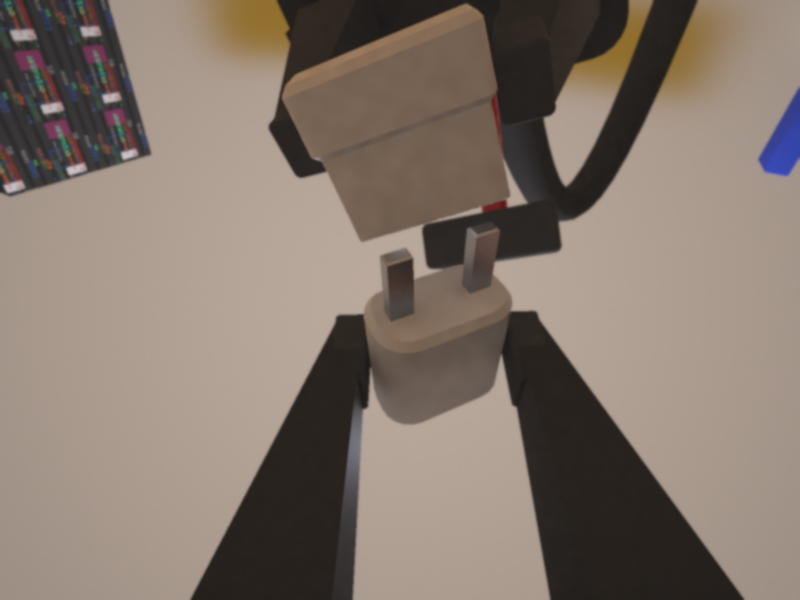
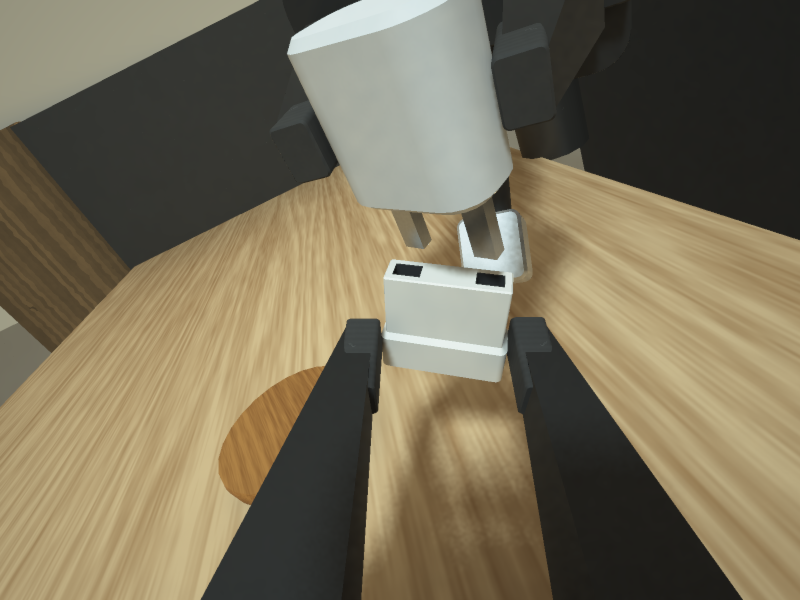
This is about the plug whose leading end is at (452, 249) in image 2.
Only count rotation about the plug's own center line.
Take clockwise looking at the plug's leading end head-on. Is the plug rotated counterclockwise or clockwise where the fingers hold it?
Counterclockwise
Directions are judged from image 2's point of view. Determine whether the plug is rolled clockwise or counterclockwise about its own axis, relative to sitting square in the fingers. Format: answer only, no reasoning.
Clockwise
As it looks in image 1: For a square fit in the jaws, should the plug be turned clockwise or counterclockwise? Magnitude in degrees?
Clockwise, 24 degrees
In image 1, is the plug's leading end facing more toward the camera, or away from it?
Toward
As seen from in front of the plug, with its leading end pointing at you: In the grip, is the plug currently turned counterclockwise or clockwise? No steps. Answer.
Counterclockwise
